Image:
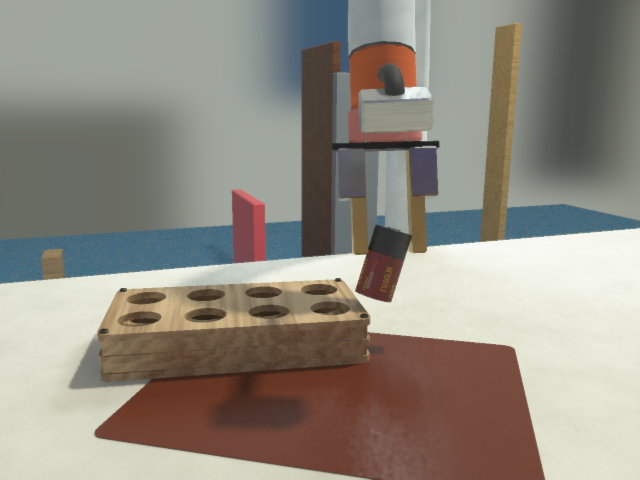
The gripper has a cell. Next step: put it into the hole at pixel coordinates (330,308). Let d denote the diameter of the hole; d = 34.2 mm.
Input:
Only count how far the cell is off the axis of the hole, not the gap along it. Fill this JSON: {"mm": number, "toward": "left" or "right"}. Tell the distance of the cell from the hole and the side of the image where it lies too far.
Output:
{"mm": 36.5, "toward": "right"}

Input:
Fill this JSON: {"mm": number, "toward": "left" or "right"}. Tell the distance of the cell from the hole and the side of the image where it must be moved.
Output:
{"mm": 36.5, "toward": "left"}

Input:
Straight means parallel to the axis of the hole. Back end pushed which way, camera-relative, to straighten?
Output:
Toward the camera.

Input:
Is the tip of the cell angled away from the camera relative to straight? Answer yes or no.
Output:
no

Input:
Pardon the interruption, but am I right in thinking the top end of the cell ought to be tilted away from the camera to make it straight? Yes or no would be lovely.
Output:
No

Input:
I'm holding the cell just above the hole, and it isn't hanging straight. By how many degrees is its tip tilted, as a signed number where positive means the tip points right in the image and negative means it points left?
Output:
-16°

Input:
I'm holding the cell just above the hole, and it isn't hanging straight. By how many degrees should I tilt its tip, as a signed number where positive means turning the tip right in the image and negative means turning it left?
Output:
16°

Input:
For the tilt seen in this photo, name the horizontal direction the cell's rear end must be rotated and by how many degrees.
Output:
Left, 16°

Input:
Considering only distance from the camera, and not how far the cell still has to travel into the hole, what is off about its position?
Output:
It is too far from the camera

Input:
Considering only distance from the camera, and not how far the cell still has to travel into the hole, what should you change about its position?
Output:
Move it closer to the camera
